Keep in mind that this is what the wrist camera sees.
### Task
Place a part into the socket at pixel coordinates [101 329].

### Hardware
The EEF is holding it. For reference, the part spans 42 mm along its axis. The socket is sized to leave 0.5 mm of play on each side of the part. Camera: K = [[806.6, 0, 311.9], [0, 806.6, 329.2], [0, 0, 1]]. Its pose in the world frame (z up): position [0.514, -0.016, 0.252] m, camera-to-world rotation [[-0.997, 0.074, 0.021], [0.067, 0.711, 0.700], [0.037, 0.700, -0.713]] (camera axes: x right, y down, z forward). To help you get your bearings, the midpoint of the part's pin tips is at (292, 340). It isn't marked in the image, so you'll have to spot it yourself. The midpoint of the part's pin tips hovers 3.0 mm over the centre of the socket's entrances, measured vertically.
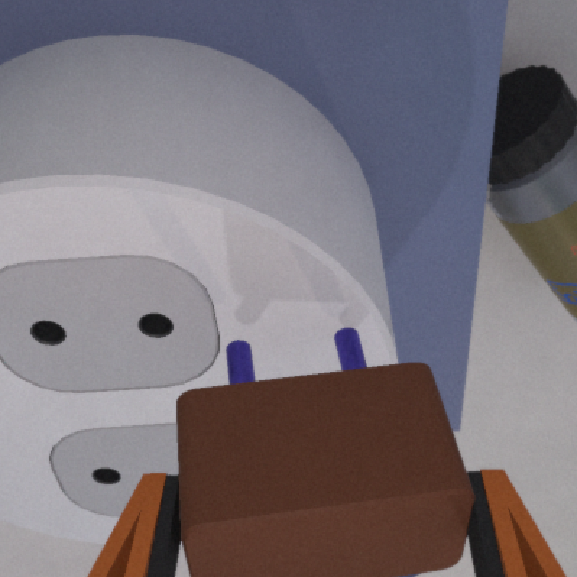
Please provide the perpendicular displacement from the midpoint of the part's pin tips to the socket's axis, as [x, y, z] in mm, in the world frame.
[33.2, -3.2, 0.0]

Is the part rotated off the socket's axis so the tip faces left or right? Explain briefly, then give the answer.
Tip at (292, 340)
30 mm back along its center line: (318, 482)
If it were straight, that would be at (296, 483)
The difference has a component of 21.8 px right
At about 6.65 px/mm, that's 21.8 / 6.65 = 3.3 mm
Its rear end leans asin(3.3 / 30) = 6° that way, so its tip points left
Answer: Left

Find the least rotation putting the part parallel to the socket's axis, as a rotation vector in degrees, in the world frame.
[1, 6, 0]

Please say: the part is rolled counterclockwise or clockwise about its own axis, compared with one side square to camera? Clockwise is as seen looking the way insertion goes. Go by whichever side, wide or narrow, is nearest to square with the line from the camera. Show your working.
Across its tip, its midline runs from (226, 348) to (357, 332)
Square to the camera, that would run from (227, 352) to (357, 328)
So it's rolled about 5° clockwise
Answer: Clockwise

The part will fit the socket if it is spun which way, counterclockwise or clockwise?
counterclockwise

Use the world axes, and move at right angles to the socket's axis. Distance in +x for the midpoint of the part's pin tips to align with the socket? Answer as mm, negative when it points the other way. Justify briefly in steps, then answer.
Move right ≈ -33.1 mm, along [-0.97, 0.23, 0.00]
Move away from the camera ≈ 4.5 mm, along [0.23, 0.97, 0.00]
x: -33.1 × -0.97 + 4.5 × 0.23 = 33.1 mm
Answer: 33.1

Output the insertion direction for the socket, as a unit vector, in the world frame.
[0.00, 0.00, -1.00]
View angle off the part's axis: 46°
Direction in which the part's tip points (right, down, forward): [-0.15, -0.69, 0.71]
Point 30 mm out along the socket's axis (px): (71, 470)
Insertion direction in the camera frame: [-0.04, -0.70, 0.71]
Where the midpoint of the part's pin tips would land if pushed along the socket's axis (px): (292, 328)
